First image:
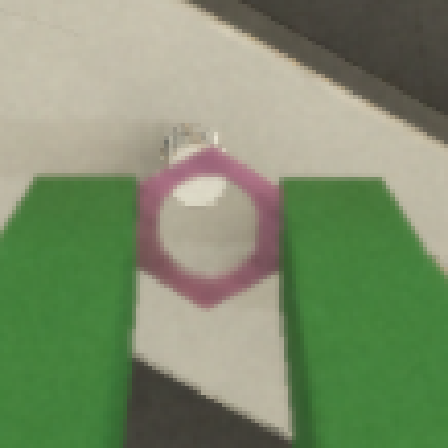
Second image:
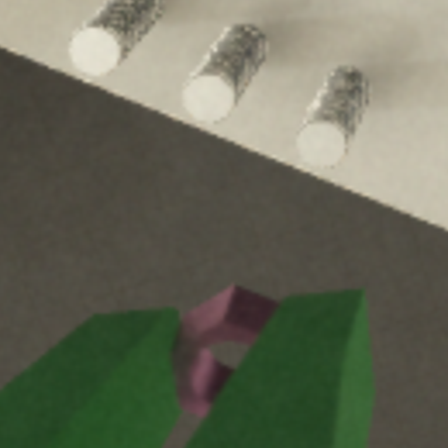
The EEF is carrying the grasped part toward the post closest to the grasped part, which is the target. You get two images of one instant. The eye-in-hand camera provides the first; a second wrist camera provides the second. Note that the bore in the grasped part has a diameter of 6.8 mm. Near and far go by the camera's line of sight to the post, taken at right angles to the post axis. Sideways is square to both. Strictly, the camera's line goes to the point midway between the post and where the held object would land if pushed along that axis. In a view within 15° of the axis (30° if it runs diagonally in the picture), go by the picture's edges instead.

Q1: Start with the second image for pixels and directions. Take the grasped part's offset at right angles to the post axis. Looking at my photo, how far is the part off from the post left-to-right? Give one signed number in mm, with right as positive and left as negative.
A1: +1 mm

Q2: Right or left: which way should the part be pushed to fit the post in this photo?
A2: It should be pushed to the left.

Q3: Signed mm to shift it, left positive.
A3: 1 mm

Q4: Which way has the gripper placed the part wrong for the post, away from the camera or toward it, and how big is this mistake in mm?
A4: Away from the camera, 2 mm.
